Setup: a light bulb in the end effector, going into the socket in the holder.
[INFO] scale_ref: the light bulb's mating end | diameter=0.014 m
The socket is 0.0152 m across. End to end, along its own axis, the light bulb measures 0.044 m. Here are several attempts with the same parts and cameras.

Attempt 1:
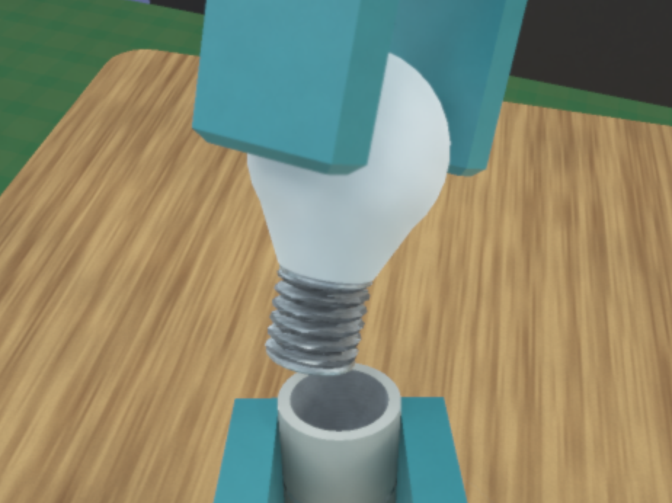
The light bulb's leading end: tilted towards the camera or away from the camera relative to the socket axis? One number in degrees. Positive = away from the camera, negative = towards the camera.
-14
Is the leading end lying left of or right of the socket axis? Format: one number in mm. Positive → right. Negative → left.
-4.3
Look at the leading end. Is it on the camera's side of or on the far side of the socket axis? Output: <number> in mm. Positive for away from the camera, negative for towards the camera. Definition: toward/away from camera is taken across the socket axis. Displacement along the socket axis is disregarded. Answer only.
0.6
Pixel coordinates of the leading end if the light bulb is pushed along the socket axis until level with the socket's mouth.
x=311, y=396

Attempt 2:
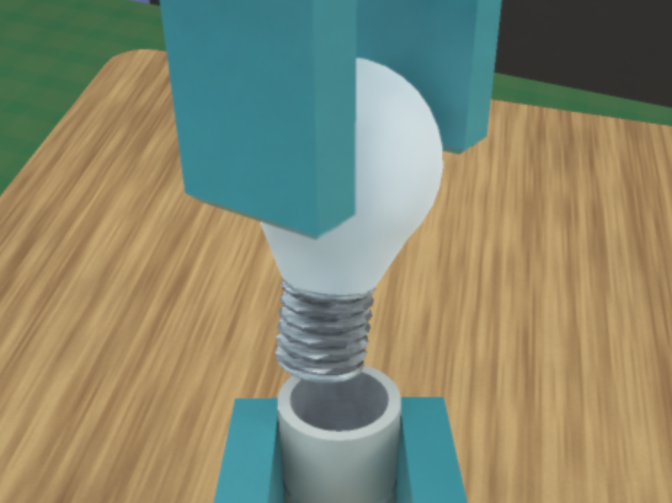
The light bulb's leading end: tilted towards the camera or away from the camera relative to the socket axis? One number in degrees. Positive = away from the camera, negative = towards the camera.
-10
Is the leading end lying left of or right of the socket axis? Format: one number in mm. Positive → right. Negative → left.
-2.9
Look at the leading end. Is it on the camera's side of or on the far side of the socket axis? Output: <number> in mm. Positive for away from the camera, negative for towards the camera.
2.6
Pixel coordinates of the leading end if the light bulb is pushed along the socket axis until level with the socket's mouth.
x=320, y=388

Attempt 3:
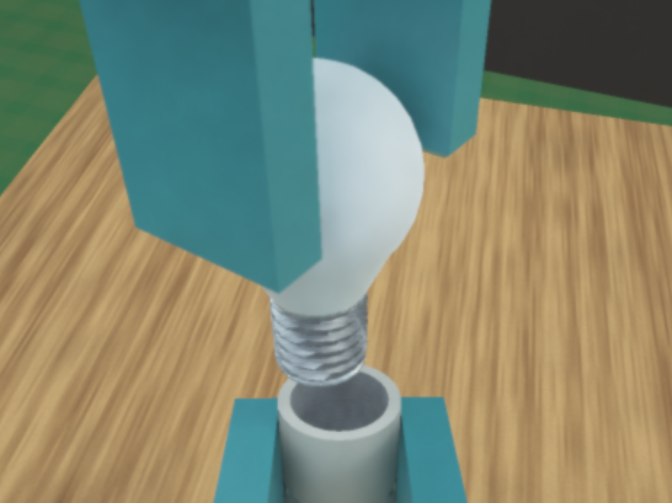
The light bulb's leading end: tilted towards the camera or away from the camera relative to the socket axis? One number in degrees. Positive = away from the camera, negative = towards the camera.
8
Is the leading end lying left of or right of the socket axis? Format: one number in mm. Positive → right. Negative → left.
-2.6
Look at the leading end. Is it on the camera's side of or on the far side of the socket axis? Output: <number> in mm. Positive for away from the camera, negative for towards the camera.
1.9
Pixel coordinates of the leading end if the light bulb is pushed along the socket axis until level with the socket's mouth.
x=322, y=390
